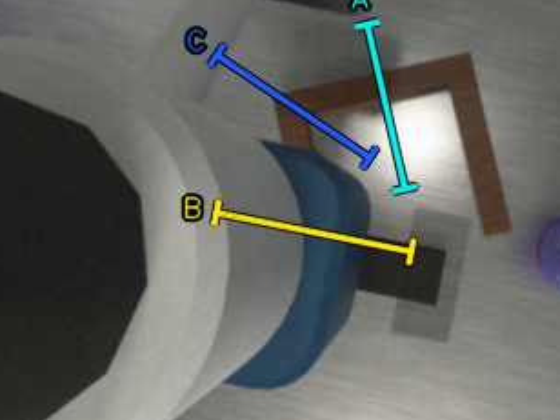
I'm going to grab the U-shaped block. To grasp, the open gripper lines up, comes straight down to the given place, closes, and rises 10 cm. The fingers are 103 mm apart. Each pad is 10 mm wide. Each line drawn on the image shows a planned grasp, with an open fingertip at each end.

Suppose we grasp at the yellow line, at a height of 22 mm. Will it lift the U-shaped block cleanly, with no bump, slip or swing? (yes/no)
no
